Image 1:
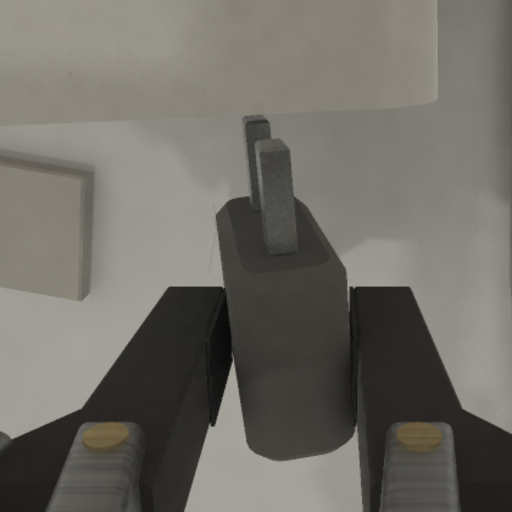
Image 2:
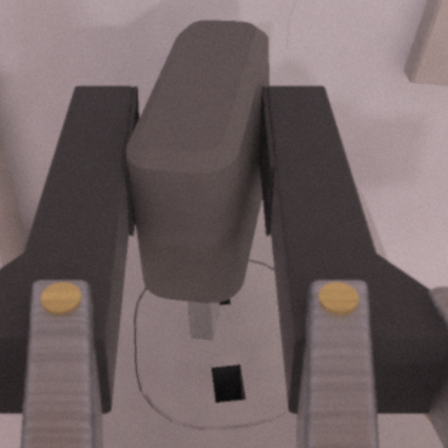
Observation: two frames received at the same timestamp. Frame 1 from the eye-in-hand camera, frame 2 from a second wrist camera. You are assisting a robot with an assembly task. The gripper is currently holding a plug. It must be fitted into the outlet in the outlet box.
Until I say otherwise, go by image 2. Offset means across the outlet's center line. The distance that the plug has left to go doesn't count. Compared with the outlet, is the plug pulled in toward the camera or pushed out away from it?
Pushed out
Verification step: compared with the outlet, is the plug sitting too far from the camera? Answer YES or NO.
YES
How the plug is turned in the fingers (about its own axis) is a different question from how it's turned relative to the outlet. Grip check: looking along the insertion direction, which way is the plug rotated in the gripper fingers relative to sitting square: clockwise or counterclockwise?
Clockwise
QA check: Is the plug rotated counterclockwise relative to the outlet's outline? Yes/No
No
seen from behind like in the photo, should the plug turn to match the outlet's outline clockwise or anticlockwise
anticlockwise
